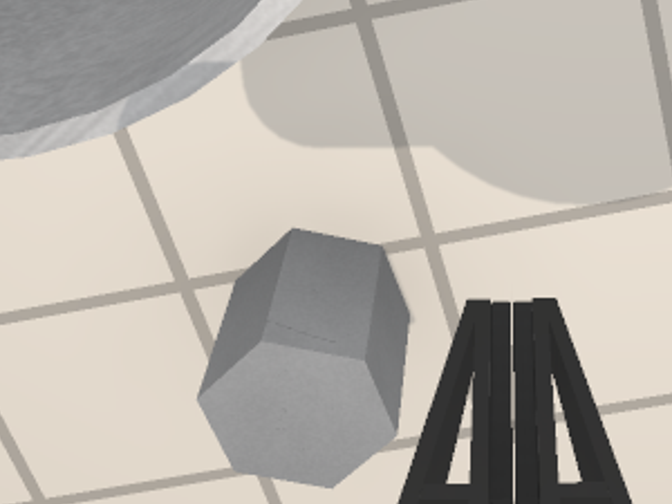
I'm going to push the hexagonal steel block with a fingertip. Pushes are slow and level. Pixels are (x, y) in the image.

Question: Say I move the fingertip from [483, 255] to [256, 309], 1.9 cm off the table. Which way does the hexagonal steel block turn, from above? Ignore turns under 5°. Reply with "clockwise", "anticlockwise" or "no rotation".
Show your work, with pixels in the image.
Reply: In the image, it goes mostly left.
The center of mass is at [311, 353]. Projected to the push's height, it's at [309, 365].
The push's line passes above the center of mass.
Pushing left, above the center of mass, turns it counterclockwise.
Answer: anticlockwise
